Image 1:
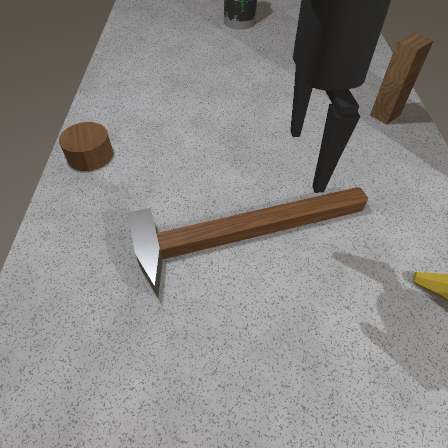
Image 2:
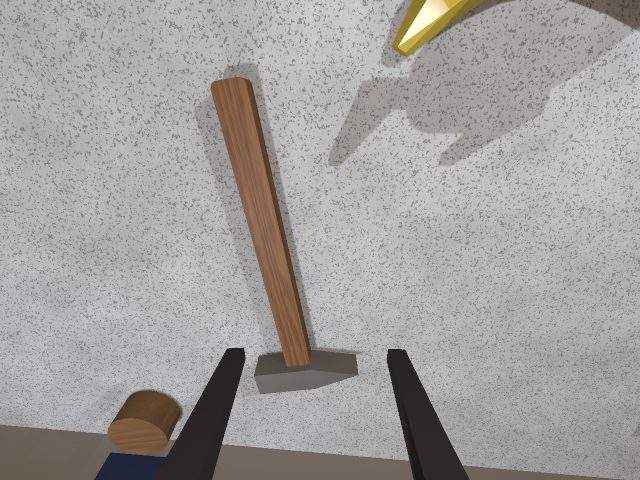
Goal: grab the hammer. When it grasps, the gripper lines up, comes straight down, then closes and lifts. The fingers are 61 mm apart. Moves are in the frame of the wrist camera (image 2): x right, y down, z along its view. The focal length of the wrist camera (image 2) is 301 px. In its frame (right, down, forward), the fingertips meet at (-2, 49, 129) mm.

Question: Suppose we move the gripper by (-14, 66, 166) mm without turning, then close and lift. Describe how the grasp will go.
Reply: It's held firmly, and lifts cleanly.

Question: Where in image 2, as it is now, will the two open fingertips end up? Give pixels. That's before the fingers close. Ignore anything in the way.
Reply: (272, 356) and (335, 357)

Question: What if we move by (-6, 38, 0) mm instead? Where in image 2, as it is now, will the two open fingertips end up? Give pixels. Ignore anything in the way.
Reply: (230, 441) and (373, 443)

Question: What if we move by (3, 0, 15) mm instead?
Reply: (259, 341) and (387, 342)
